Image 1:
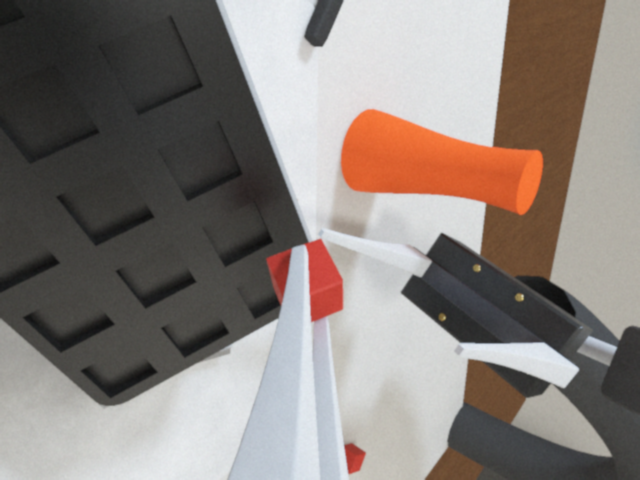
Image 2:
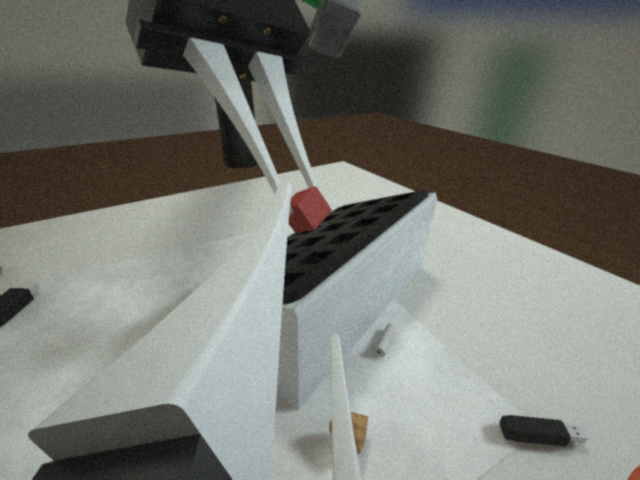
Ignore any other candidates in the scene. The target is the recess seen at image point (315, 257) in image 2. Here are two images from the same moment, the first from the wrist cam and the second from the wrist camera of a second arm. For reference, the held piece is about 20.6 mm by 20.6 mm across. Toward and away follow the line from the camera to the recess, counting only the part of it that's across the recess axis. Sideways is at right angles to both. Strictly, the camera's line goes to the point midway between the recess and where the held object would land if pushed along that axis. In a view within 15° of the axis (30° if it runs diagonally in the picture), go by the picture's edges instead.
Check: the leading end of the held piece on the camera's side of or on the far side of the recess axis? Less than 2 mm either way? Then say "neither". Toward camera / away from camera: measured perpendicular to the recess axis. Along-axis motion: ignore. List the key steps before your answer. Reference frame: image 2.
Image 2: leading end at [313, 222], recess at [315, 257]
Image 1: leading end at [296, 262], recess at [239, 235]
Let g be the gap along the axis, d the offset away from image 2's camera, and s the offset to the right in image 2
s ≈ 7.0 mm
In image 2 it looks 22.2 mm out along the axis: 0.96 g + 0.28 d = 22.2
In image 1 it looks 18.7 mm out along the axis: 0.59 g - 0.59 d - 0.55 s = 18.7
Solving: g = 26.5 mm, d = -11.7 mm
Answer: Camera's side
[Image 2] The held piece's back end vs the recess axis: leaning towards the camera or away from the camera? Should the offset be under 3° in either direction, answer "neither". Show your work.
If it were straight, the held piece would be seen about 79° from end-on
It's seen about 72° from end-on
Its back end leans 79 - 72 = 7° towards the camera, so its leading end points away from the camera
Answer: Towards
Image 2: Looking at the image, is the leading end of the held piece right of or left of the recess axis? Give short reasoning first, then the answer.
Leading end at [313, 222], recess at [315, 257]
Gap along the axis ≈ 26.7 mm
Pushed straight in, it lands at [326, 258]
Its miss has a component of 10.0 px right
Scale that way ≈ 1.44 px/mm
Offset = 10.0 / 1.44 = 6.9 mm
Answer: Right
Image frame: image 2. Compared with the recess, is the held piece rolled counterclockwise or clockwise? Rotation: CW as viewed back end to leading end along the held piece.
Clockwise
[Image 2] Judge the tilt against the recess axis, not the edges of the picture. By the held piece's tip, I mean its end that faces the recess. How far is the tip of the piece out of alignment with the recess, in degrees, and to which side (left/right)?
15 degrees, right
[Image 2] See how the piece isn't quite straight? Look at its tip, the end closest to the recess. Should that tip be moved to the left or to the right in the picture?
Left
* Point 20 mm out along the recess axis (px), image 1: [255, 263]
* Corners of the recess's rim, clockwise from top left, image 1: [202, 227], [255, 200], [273, 242], [225, 267]
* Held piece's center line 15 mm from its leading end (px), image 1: [311, 295]
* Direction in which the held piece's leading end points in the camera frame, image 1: [-0.39, -0.74, 0.55]
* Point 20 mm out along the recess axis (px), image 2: [306, 231]
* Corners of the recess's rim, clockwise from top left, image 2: [294, 264], [313, 251], [336, 249], [317, 263]
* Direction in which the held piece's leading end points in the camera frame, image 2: [0.54, 0.76, 0.36]
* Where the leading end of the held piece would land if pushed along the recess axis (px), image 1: [271, 226]
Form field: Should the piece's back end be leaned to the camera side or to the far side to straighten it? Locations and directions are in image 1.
The back end should be leaned 15° to the camera side.
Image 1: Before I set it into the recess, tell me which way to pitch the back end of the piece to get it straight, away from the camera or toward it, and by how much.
Toward the camera by 15°
